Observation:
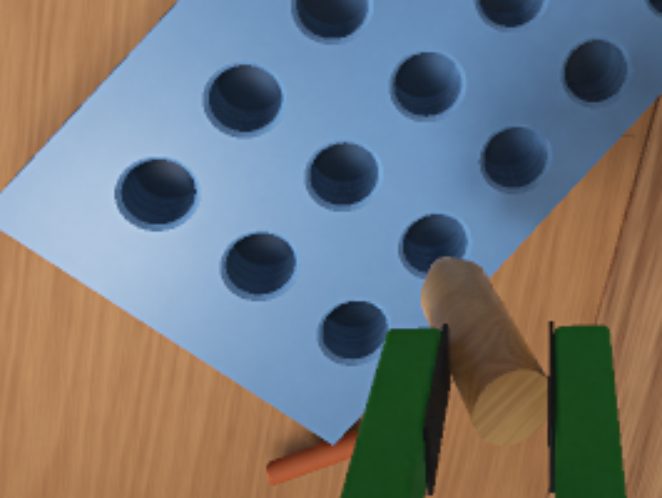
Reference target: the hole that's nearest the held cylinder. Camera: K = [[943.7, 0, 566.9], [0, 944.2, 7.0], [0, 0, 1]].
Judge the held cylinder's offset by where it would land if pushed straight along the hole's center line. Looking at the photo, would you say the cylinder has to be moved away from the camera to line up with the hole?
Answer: Yes
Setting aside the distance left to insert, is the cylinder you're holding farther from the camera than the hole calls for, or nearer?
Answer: Nearer
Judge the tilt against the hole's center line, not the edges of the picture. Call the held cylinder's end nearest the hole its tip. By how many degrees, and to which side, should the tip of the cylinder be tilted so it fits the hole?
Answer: 8.4° to the right
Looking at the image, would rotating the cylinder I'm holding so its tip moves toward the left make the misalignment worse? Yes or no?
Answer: Yes
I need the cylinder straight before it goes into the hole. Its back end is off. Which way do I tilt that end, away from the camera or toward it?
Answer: Toward the camera.
